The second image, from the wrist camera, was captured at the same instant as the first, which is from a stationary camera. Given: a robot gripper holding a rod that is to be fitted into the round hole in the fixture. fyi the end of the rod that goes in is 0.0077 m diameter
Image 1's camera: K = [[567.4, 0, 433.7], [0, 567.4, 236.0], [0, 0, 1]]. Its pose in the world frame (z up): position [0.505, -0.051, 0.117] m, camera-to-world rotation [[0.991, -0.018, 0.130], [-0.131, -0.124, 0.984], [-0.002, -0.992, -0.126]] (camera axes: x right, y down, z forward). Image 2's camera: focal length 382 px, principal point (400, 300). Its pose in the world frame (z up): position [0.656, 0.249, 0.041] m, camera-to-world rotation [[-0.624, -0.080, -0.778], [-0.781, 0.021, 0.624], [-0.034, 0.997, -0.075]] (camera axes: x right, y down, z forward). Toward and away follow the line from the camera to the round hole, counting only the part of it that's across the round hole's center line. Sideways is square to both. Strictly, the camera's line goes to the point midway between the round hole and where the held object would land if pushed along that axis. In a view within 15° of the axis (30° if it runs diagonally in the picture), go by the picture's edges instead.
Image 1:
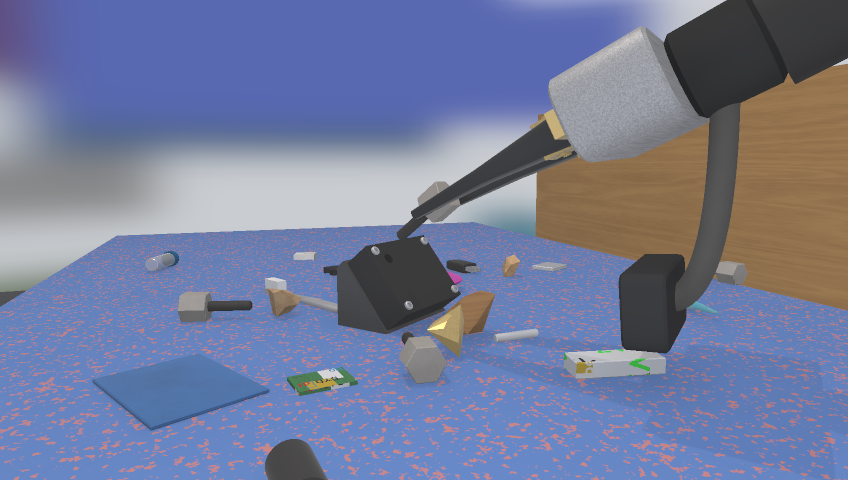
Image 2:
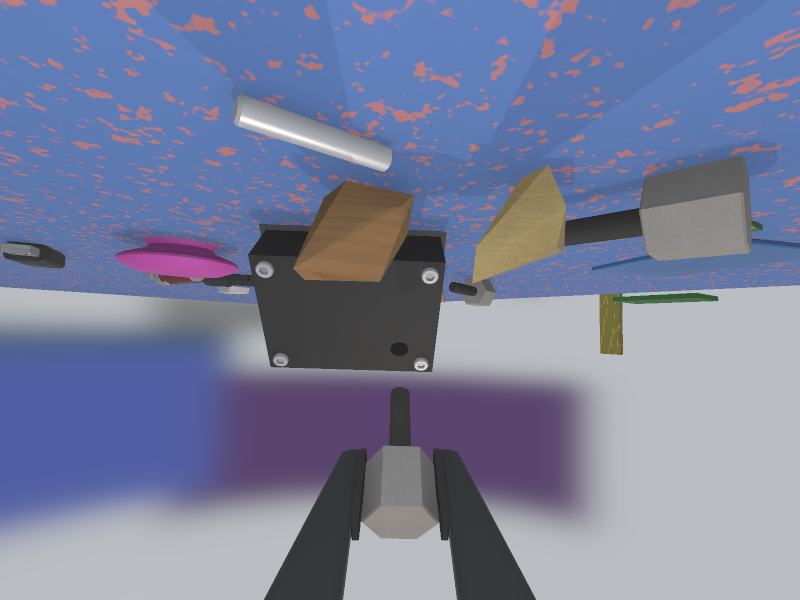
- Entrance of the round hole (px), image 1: (388, 258)
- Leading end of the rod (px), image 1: (399, 236)
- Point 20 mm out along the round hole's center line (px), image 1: (406, 242)
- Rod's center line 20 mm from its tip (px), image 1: (418, 220)
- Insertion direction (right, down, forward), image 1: [-0.66, 0.57, 0.50]
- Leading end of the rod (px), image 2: (400, 391)
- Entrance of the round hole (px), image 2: (399, 349)
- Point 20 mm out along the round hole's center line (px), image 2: (399, 383)
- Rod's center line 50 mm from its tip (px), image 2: (400, 519)
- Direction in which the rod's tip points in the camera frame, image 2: [0.00, -0.56, 0.83]
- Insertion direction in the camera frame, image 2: [0.00, -0.56, 0.83]
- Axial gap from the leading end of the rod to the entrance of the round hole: 18.3 mm
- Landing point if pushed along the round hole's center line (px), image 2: (400, 360)
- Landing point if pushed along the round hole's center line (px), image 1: (383, 251)

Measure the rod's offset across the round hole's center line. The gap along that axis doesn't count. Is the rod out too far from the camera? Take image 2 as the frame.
Yes

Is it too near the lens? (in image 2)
No

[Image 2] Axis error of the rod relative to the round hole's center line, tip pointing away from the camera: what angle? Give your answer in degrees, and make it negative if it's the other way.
0
